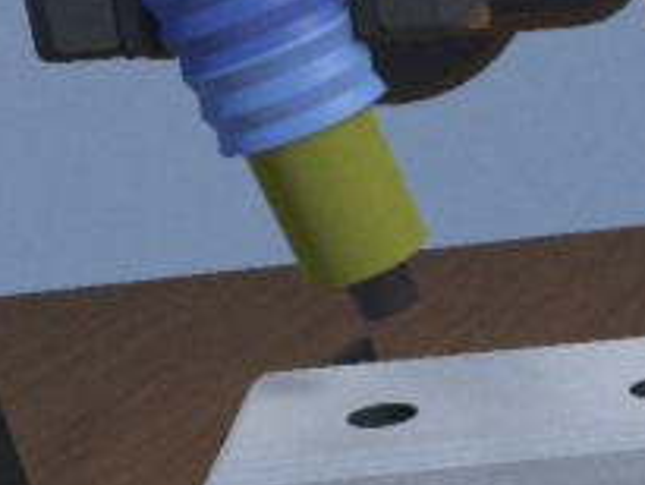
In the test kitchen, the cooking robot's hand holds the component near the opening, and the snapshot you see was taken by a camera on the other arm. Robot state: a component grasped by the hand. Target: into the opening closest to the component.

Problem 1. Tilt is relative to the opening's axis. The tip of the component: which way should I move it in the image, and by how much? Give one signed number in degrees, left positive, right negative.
16°

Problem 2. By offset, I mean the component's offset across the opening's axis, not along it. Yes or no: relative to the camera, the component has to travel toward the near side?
Yes

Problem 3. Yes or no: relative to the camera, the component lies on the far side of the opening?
Yes

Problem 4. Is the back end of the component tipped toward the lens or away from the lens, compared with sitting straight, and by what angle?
Toward the lens, 5°

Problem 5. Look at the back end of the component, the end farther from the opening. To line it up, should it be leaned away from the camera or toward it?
Away

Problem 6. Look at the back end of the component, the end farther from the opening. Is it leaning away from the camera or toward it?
Toward it

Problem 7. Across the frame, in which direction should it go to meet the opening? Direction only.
left

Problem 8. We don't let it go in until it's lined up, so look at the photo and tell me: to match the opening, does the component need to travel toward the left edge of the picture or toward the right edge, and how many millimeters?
Toward the left edge, 2 mm

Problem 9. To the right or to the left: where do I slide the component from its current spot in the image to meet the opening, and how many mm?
To the left, 2 mm
